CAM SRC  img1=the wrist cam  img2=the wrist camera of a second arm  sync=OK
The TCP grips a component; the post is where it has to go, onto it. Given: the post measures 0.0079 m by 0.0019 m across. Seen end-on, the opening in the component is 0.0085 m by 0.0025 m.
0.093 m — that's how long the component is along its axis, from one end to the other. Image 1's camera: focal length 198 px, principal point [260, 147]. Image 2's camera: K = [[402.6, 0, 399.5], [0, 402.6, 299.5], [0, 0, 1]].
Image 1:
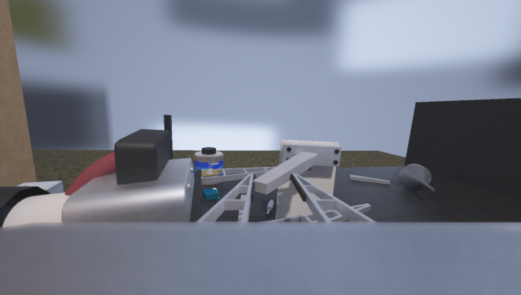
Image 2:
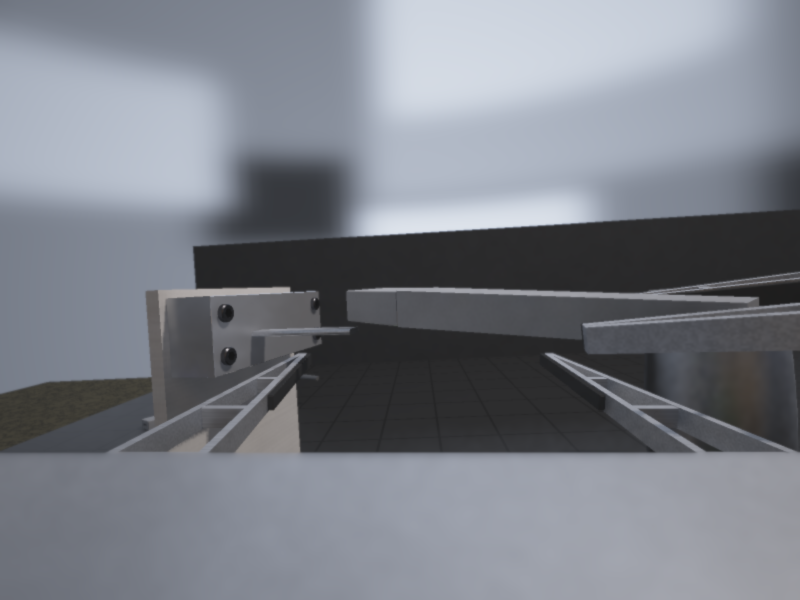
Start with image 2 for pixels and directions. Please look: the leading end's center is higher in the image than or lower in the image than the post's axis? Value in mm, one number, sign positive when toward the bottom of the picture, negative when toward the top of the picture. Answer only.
-8
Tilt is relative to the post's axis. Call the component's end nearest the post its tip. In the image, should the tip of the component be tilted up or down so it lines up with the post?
down
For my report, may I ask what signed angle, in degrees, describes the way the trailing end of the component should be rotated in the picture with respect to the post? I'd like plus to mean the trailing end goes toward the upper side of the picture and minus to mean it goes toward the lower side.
+4°
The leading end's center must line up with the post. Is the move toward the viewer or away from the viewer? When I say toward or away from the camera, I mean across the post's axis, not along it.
away
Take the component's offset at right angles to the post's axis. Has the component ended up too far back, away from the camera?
No
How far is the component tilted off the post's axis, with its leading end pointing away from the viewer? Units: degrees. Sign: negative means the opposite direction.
32
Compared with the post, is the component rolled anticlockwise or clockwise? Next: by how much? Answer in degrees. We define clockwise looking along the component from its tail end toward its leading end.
2° anticlockwise
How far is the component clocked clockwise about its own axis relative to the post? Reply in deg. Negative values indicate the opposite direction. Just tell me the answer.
-2
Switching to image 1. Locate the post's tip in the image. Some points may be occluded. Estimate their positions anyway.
[309, 163]
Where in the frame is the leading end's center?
[310, 157]
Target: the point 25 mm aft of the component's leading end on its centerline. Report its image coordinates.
[301, 162]
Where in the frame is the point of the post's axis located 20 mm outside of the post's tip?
[314, 169]
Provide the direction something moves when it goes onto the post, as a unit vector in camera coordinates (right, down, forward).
[0.00, -0.17, 0.98]
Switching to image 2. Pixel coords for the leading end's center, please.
[366, 304]
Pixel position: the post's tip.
[354, 330]
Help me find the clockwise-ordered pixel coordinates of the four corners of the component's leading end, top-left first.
[345, 290], [384, 288], [385, 316], [347, 321]
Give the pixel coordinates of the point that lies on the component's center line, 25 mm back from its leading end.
[422, 306]
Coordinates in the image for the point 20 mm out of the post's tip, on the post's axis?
[414, 329]
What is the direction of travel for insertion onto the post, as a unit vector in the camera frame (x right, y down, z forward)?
[-0.96, 0.04, 0.27]
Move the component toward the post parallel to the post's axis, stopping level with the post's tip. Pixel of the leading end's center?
[351, 304]
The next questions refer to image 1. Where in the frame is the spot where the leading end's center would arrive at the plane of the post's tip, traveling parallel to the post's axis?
[309, 155]
